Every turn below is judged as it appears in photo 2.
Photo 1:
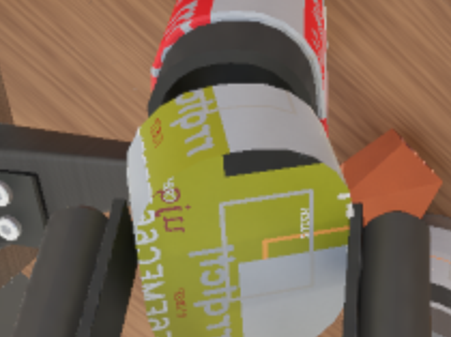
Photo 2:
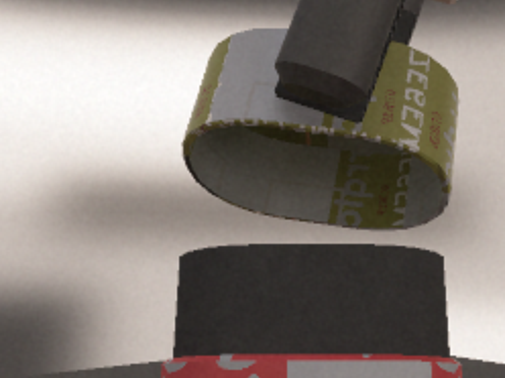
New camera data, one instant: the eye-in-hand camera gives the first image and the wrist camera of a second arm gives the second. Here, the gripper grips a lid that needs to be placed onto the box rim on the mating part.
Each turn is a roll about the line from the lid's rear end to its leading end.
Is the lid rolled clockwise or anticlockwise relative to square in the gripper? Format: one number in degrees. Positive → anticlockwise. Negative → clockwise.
2
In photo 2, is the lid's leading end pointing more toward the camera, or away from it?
toward
